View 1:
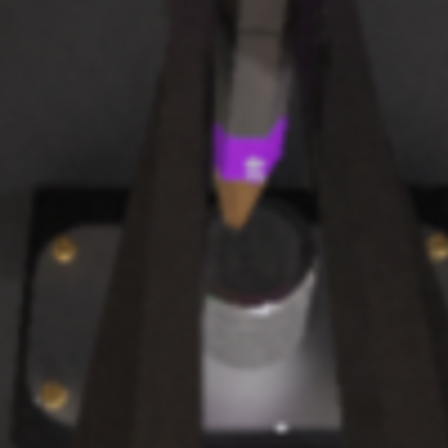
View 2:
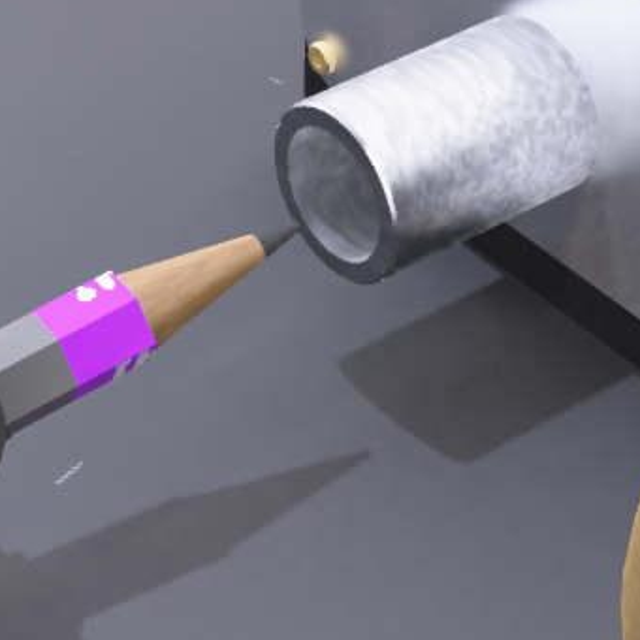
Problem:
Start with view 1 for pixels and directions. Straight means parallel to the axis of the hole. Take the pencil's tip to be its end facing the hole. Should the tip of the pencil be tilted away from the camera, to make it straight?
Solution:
Yes
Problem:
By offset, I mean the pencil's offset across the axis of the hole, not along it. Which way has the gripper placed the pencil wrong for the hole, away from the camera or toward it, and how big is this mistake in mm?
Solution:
Toward the camera, 1.1 mm.
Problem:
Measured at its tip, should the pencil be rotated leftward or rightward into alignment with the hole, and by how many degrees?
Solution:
Rightward, 3°
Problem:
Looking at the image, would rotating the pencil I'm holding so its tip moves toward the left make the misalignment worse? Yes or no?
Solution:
Yes
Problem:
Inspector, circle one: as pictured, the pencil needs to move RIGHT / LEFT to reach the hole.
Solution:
Right
